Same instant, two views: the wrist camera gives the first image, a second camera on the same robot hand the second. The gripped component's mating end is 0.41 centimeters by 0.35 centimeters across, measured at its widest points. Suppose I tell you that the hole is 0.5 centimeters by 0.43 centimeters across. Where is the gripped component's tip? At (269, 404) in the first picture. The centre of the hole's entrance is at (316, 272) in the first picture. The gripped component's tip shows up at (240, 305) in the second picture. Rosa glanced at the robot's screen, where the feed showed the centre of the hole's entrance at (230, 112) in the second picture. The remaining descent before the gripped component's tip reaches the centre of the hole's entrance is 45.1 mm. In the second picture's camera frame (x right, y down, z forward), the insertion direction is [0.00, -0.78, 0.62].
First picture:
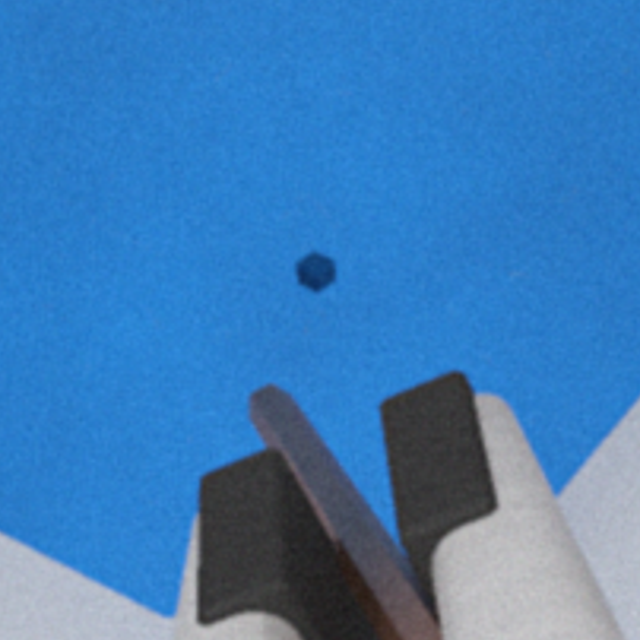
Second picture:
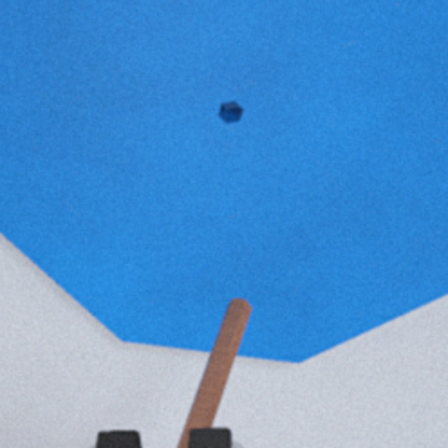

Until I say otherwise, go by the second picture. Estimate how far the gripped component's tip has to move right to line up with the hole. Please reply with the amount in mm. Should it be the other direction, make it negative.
-1.6
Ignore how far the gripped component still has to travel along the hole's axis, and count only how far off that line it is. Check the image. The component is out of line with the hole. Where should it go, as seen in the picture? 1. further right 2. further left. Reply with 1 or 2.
2
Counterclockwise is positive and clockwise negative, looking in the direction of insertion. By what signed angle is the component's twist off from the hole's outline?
-10°
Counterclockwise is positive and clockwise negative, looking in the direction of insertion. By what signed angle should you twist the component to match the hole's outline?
+10°
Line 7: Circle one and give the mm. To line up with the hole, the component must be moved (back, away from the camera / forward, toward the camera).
Forward, toward the camera, 7.0 mm
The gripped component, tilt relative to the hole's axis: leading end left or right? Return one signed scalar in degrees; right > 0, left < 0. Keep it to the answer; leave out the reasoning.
15
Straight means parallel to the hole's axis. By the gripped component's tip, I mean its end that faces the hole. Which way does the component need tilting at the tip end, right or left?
Left
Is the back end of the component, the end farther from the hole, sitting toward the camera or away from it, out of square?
Away from it
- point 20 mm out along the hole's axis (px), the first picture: (316, 346)
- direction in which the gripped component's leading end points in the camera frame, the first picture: [-0.22, -0.40, 0.89]
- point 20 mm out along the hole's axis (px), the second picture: (230, 176)
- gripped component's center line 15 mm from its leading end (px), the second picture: (215, 375)
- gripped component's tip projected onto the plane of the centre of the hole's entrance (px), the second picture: (239, 145)
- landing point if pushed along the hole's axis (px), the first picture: (278, 221)
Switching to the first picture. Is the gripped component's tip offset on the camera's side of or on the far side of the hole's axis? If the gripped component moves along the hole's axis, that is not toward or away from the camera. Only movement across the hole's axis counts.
camera's side
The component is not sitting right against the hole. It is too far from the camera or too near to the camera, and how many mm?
Too near to the camera, by 5.7 mm.
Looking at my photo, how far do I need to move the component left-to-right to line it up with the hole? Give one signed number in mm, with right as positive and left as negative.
+4.3 mm
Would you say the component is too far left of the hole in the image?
Yes
